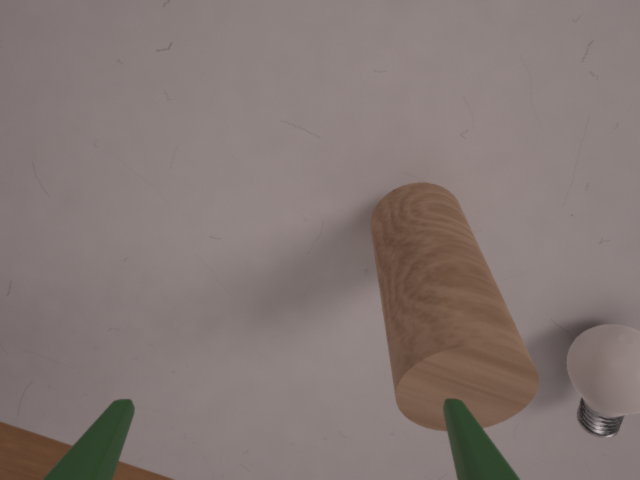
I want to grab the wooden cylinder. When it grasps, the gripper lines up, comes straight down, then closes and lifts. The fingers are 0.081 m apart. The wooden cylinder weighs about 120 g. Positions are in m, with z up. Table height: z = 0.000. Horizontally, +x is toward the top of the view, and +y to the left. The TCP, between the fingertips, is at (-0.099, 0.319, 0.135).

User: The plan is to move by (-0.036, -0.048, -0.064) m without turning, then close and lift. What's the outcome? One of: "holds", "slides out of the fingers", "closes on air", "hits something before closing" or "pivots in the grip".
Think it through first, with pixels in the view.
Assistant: Open fingertips: (318, 322) and (511, 321)
Their height above the table: 0.072 m
Way in: clear.
The fingers overlap it by 0.036 m from their tips.
Width at the pads: 0.051 m
Once gripped, the pads press on it head-on.
Weight: about 120 g
Center of mass: (435, 289), 0.003 m horizontally from the middle of where it's gripped
The pads can hold that.
Answer: holds

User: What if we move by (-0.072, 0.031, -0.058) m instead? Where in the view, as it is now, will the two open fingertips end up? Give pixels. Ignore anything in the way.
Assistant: (146, 387) and (322, 386)

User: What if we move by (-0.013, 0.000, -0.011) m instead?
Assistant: (156, 397) and (428, 396)
